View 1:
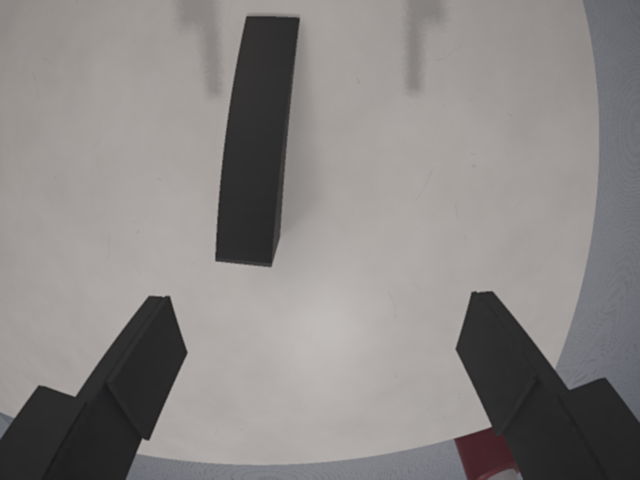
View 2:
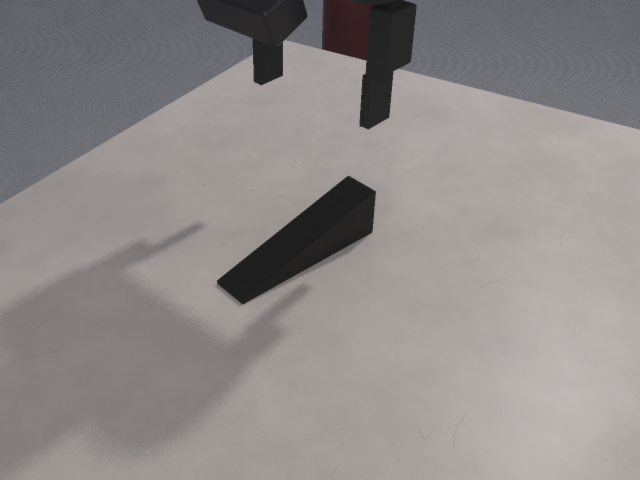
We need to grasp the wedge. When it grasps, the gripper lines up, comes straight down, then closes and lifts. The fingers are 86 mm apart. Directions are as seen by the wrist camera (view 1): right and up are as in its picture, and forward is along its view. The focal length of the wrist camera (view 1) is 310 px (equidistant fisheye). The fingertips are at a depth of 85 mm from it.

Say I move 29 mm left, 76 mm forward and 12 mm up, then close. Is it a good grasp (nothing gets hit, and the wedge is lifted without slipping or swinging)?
No.

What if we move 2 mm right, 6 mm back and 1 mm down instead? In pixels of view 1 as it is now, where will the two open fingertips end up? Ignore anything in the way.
(176, 334) and (475, 329)

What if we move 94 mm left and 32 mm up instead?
(6, 225) and (155, 214)

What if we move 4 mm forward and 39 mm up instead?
(182, 196) and (459, 193)

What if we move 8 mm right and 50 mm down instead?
(221, 459) and (463, 449)
